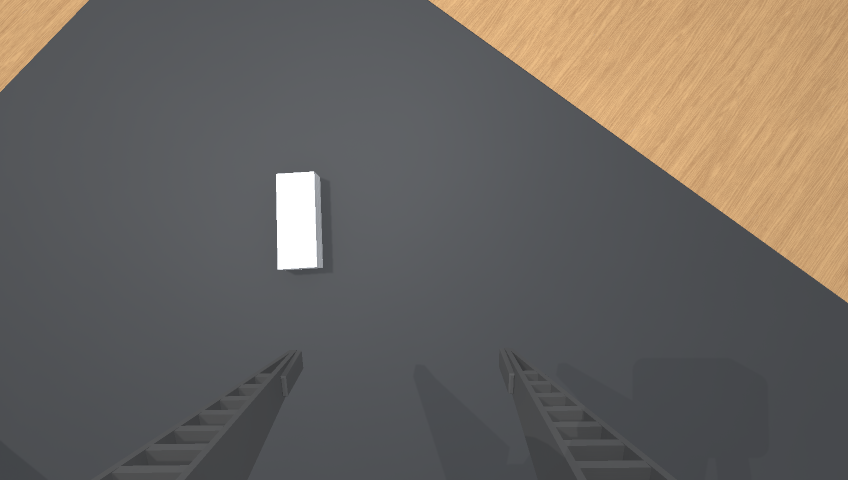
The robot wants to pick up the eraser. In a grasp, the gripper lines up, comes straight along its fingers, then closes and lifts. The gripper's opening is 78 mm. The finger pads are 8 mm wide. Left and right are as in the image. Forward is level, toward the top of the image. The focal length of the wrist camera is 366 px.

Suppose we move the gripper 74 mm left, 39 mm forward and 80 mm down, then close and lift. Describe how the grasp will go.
It's held firmly, and lifts cleanly.

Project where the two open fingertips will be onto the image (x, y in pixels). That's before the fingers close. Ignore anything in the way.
[229, 268] and [353, 266]

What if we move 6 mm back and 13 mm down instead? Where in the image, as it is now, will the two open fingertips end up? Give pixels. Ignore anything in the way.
[312, 366] and [493, 364]

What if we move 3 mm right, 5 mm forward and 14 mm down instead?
[320, 340] and [499, 338]

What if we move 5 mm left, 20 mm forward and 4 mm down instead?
[294, 308] and [482, 306]

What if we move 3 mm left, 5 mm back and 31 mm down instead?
[318, 356] and [480, 354]
